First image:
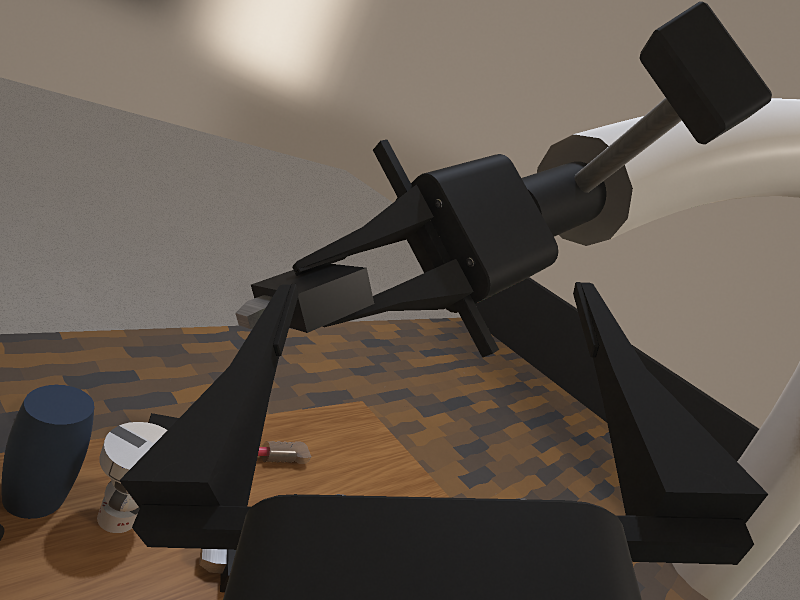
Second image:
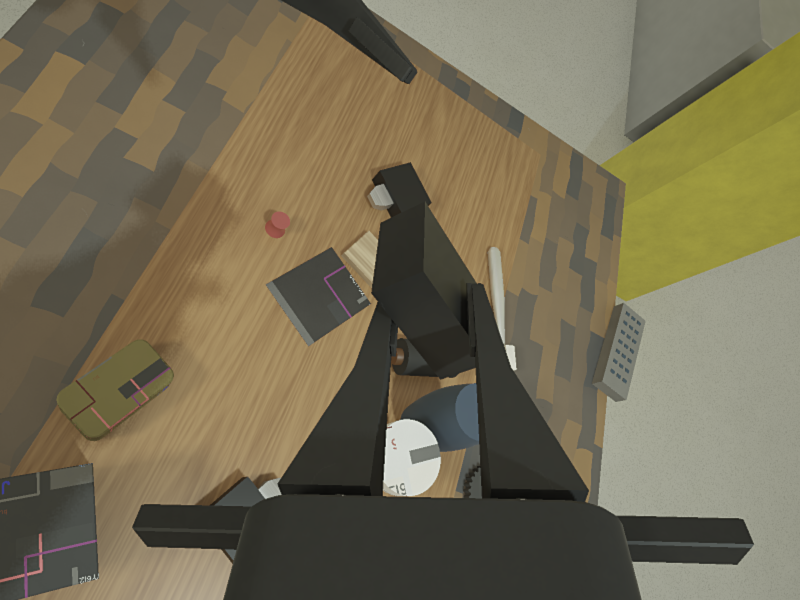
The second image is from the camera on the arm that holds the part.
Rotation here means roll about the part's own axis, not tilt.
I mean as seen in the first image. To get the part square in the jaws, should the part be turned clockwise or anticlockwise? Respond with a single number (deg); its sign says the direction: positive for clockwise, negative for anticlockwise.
-28

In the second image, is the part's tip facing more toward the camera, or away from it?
away

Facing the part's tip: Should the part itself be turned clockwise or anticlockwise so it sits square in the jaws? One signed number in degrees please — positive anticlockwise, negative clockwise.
28
